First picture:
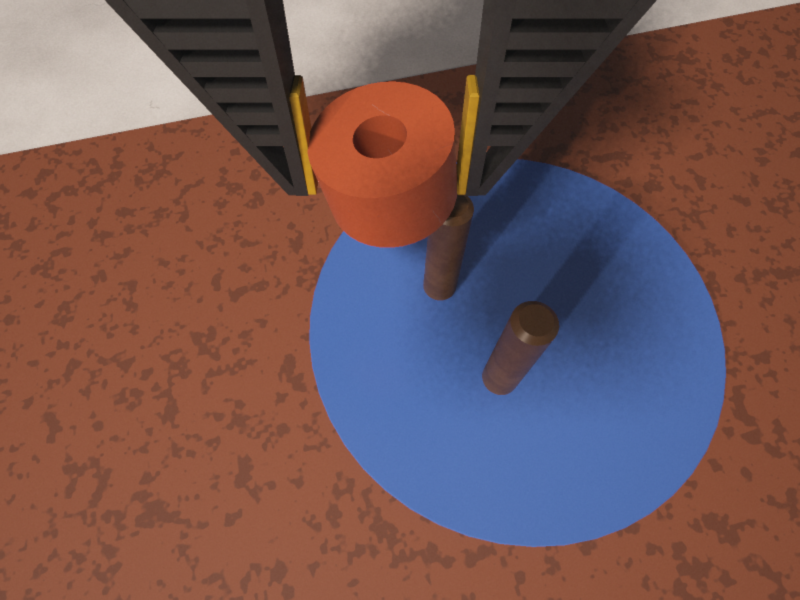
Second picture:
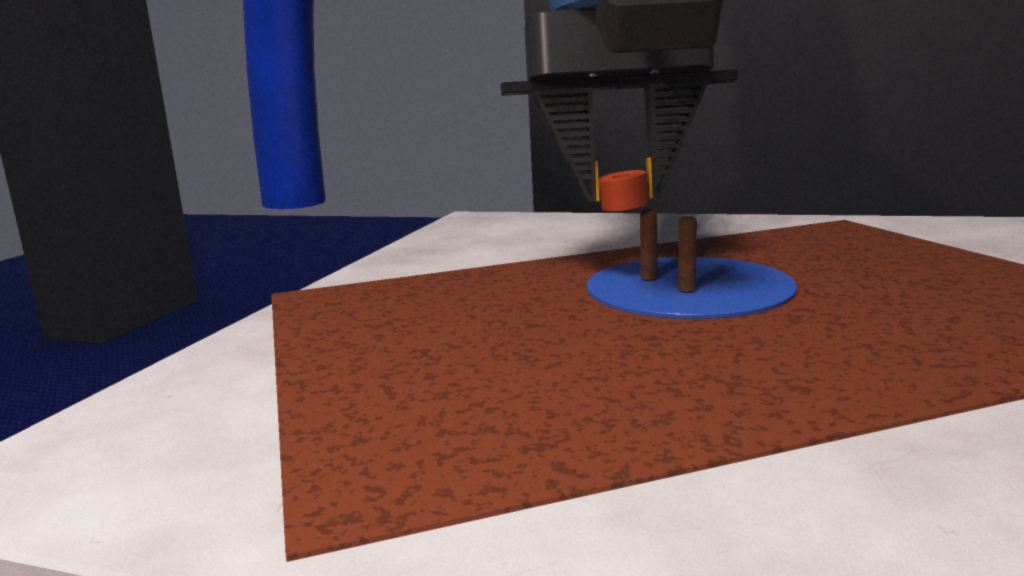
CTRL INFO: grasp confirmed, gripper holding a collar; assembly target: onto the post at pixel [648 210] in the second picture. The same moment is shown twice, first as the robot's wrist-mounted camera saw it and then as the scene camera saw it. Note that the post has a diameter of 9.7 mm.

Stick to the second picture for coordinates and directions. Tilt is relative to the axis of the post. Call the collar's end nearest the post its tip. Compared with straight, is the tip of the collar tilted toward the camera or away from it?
The tip is tilted 2° away from the camera.
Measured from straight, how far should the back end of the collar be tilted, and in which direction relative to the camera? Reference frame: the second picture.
2°, away from the camera
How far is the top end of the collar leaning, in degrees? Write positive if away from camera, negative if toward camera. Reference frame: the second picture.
-2°
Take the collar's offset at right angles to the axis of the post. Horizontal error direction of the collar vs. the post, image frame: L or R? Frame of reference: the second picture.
L
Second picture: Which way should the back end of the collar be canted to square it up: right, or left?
It should be canted right.
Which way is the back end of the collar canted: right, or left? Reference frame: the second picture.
It's canted left.
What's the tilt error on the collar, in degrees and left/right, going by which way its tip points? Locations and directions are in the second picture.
7° right
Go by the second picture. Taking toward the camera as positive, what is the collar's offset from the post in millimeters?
2 mm
